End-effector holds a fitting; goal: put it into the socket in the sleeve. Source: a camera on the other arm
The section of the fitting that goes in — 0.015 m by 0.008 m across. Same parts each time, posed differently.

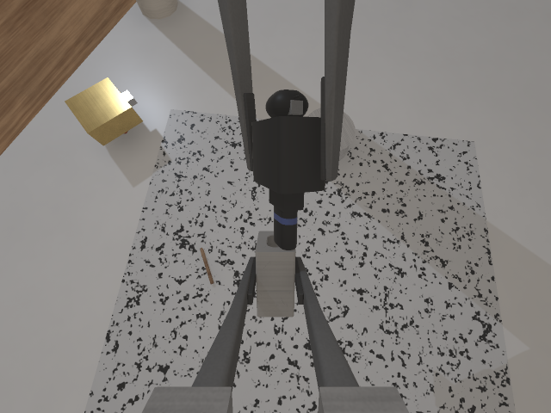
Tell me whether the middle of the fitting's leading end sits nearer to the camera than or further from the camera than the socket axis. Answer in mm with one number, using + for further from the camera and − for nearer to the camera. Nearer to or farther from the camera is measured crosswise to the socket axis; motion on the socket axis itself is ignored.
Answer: -4.5

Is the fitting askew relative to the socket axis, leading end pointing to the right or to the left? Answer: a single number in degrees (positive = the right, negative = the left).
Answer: 0

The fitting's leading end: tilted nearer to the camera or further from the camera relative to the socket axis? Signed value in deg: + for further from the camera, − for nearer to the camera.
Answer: 0

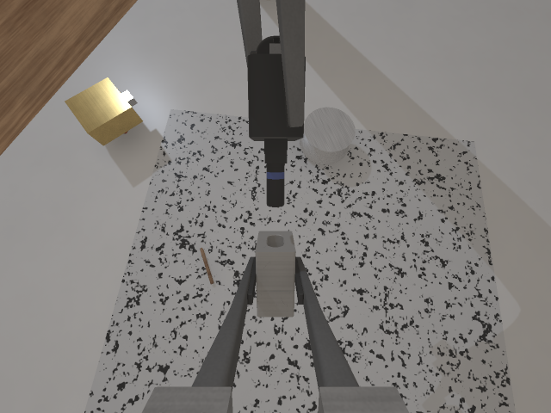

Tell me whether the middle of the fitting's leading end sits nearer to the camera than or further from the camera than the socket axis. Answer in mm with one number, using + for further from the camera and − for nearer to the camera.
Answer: -2.6

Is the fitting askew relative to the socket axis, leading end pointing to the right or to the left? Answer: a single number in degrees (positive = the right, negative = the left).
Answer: 0

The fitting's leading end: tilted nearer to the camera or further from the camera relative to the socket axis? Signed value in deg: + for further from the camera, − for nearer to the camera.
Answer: -3

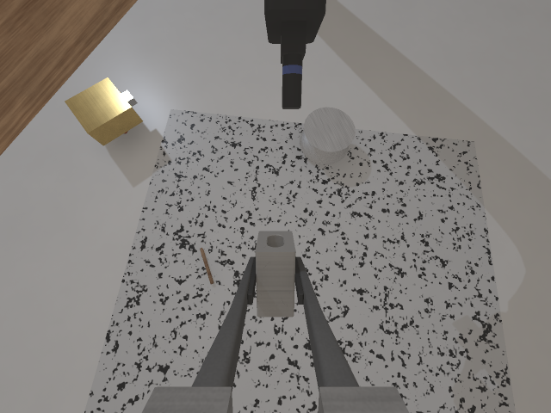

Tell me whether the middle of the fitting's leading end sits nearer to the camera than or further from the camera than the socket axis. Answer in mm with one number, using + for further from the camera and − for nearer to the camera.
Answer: 2.5

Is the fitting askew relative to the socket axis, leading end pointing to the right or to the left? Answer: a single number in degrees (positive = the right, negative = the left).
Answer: 0

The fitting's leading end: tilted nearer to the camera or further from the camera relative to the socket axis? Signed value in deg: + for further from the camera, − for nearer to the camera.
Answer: 4

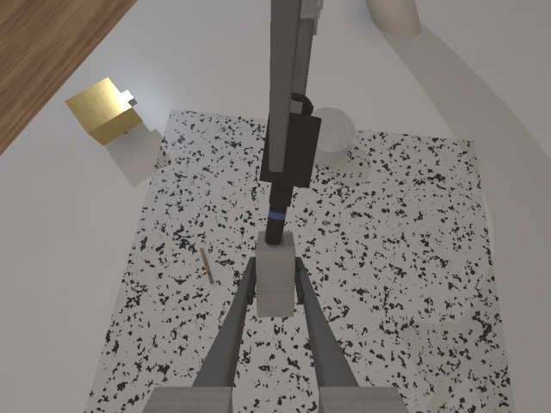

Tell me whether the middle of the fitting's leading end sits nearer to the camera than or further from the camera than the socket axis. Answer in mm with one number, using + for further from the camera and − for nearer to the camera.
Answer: -2.3

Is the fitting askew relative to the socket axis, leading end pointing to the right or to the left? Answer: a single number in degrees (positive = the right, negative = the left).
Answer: -9

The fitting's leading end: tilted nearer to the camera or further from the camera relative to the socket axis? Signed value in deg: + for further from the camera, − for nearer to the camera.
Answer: -6

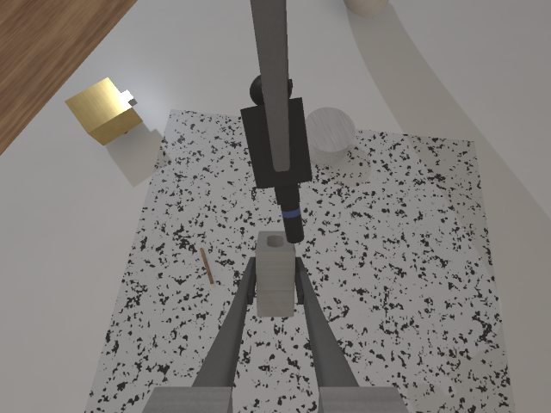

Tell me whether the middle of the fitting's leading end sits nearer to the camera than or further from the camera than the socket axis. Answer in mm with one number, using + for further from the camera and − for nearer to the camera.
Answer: -7.3

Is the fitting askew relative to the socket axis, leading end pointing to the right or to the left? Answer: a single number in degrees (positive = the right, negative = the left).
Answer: 10

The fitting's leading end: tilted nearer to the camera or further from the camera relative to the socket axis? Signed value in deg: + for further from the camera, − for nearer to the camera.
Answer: 4

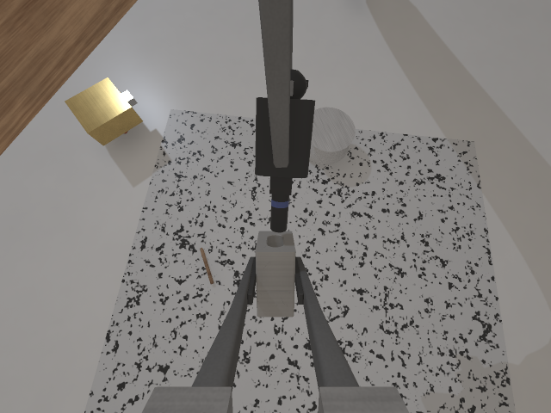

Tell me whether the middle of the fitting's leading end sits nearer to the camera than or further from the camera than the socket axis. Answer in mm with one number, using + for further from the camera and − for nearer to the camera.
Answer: 0.1

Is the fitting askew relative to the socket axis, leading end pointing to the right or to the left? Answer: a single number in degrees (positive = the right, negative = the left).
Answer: -3

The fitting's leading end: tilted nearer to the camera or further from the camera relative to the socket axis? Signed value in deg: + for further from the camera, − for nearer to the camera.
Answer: 5

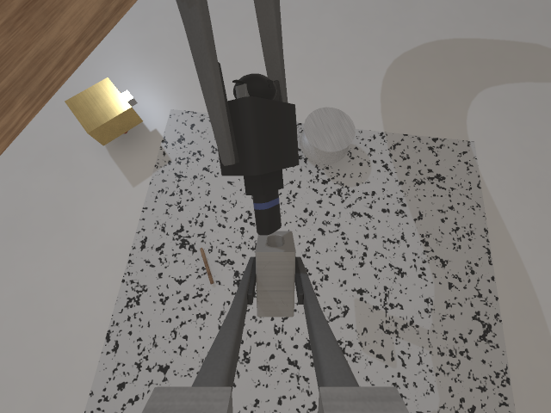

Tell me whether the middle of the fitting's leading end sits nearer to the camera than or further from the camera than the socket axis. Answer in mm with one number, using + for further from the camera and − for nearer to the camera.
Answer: -2.8

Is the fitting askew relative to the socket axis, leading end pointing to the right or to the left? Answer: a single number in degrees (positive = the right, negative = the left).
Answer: 5

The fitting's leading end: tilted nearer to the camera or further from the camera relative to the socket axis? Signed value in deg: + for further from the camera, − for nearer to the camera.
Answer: -1

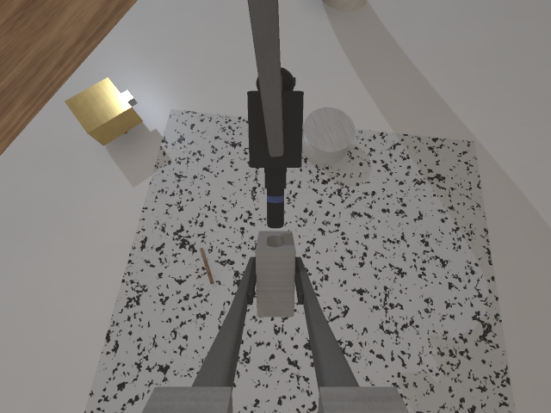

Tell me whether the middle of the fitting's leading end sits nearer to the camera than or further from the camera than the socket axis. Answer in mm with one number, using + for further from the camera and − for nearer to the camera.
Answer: 0.0

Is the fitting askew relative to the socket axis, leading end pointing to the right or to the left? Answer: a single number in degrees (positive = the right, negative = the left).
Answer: 0

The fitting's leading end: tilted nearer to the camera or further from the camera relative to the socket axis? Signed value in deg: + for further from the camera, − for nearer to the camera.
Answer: 0
